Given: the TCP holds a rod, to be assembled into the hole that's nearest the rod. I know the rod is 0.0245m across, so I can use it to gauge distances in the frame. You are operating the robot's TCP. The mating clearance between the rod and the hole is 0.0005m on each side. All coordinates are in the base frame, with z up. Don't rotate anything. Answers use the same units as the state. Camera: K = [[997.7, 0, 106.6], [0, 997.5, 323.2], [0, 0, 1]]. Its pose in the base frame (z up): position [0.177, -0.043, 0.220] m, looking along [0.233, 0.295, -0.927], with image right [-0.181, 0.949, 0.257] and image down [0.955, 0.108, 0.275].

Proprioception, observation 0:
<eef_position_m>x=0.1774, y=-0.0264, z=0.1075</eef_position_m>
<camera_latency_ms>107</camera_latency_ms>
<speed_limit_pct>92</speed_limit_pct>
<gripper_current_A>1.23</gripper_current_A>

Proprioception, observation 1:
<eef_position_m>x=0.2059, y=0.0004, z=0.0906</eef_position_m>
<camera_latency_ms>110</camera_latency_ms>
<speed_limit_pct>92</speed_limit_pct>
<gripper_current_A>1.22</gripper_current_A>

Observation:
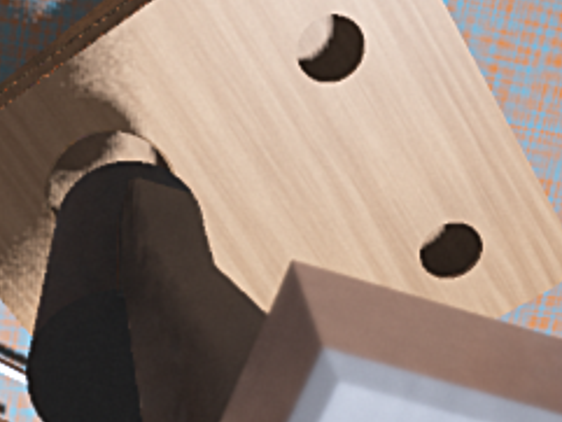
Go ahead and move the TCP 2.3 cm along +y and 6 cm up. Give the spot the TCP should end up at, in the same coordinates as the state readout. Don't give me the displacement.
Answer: x=0.2059, y=0.0234, z=0.1506

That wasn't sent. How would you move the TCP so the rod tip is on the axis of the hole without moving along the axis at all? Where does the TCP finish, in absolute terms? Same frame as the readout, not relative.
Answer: x=0.2138, y=-0.0011, z=0.0882
